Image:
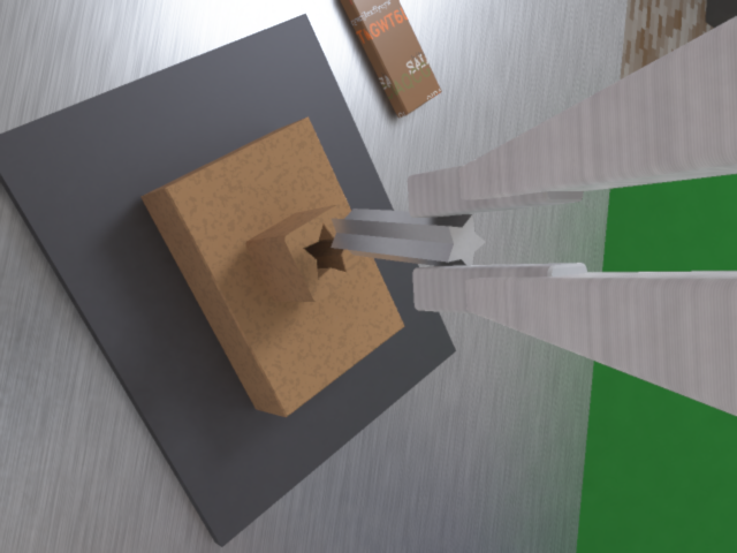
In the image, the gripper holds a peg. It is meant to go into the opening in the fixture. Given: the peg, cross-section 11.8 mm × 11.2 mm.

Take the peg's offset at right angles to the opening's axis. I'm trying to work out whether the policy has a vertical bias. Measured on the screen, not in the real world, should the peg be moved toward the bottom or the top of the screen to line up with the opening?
Bottom

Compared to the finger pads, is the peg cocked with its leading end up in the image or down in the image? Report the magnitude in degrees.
up, 6°

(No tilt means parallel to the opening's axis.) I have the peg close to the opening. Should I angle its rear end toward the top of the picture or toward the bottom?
Top

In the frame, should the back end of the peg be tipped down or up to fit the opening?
up

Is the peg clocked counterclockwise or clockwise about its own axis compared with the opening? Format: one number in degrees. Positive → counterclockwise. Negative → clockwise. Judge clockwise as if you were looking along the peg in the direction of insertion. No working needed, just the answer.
-25

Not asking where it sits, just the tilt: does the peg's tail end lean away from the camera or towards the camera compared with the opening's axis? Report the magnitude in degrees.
away, 2°

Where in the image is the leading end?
(347, 232)

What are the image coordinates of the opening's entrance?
(328, 252)

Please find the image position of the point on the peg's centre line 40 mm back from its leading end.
(462, 242)

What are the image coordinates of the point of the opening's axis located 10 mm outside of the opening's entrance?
(349, 250)

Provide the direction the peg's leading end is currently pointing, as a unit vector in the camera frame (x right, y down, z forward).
[-0.62, -0.10, 0.78]

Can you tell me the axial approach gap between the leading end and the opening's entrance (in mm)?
9.7 mm

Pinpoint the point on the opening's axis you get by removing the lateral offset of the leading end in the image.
(349, 250)

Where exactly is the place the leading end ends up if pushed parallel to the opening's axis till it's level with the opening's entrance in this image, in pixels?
(326, 235)
